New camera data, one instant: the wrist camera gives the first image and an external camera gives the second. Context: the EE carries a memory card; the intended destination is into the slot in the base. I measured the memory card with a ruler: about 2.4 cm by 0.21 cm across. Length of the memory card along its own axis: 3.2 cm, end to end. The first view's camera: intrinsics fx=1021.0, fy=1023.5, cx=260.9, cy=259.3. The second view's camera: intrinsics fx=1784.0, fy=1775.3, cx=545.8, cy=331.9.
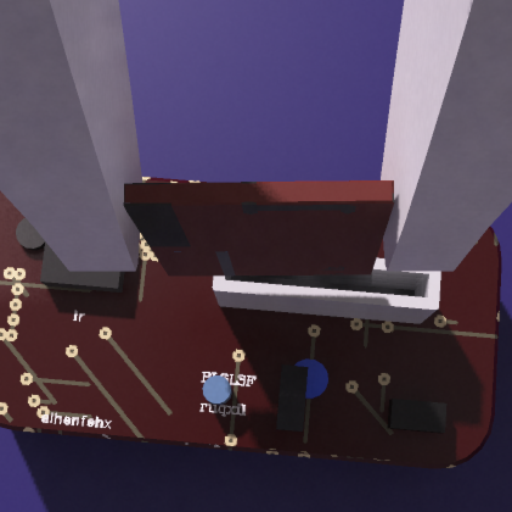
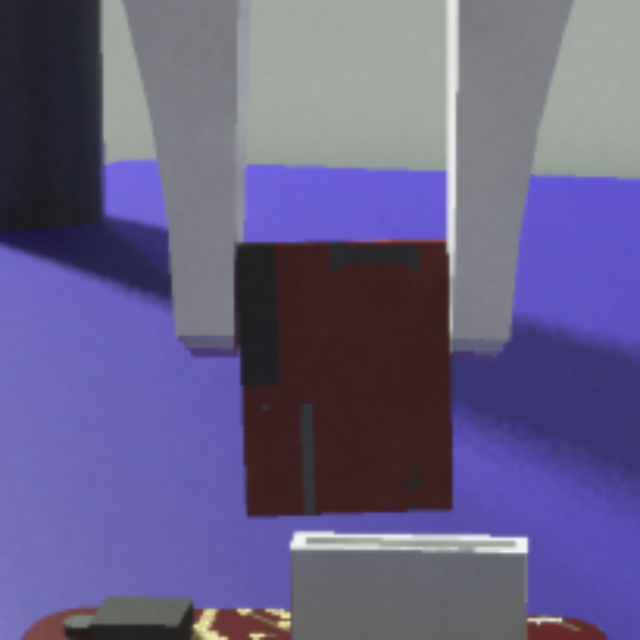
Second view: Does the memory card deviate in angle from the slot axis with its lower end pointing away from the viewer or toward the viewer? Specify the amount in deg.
1.6 deg toward
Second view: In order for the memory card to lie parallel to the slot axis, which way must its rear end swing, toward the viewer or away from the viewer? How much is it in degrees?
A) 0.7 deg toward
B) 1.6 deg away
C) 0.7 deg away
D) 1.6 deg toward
D
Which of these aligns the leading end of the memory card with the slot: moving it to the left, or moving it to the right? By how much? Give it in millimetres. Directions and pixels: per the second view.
7.0 mm right
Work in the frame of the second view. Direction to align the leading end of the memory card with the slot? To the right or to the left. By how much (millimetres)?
7.0 mm right
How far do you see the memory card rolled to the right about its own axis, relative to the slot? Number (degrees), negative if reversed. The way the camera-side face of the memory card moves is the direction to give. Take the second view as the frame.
+5.1
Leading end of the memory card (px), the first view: (269, 267)
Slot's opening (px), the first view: (326, 276)
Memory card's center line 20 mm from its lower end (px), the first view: (263, 225)
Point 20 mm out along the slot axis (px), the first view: (337, 244)
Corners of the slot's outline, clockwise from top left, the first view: (227, 256), (429, 273), (427, 297), (224, 279)
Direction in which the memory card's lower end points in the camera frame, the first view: [0.04, 0.21, 0.98]
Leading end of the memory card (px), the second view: (350, 511)
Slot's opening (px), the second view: (410, 542)
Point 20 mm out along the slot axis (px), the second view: (412, 377)
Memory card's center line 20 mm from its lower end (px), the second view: (345, 344)
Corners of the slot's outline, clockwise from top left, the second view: (306, 536), (516, 540), (515, 548), (303, 544)
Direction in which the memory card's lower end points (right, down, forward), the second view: [0.01, 0.99, 0.17]
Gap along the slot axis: 3.7 mm
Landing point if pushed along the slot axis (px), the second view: (350, 541)
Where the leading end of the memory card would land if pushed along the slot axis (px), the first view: (269, 272)
